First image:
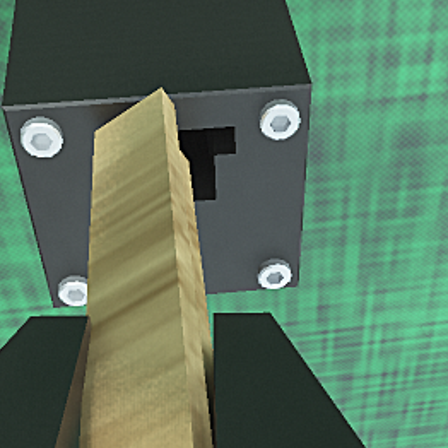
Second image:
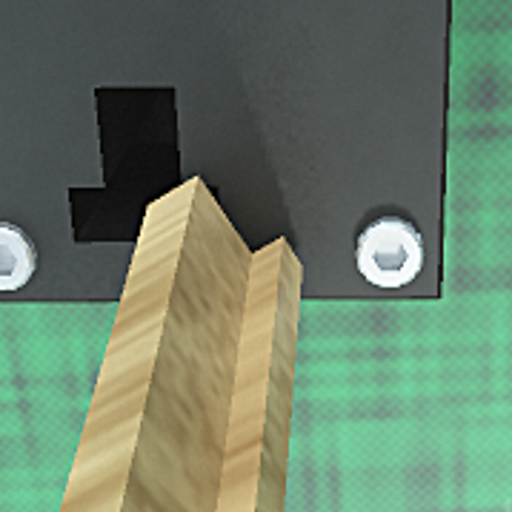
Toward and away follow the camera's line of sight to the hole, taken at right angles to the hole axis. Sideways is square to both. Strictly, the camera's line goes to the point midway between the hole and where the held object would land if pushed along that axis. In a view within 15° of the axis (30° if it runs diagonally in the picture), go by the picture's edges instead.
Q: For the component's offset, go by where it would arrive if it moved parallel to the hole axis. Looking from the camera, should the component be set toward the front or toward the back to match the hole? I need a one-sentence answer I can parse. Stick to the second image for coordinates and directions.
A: It should be set toward the front.
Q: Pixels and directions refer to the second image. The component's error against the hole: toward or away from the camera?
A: Away
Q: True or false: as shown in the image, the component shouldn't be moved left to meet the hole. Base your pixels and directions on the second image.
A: False
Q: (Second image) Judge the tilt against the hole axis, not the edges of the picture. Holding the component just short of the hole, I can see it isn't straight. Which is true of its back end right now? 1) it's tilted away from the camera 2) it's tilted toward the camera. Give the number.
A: 1
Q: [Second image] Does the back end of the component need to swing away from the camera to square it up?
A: No
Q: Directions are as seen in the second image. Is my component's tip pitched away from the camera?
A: No.
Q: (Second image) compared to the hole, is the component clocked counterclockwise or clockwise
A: counterclockwise
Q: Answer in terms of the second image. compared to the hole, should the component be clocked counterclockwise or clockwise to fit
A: clockwise
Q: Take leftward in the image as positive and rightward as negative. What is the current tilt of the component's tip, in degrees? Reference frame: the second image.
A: 3°
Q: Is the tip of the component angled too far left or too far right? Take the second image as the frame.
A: Too far left
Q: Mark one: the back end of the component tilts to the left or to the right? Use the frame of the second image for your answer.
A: right
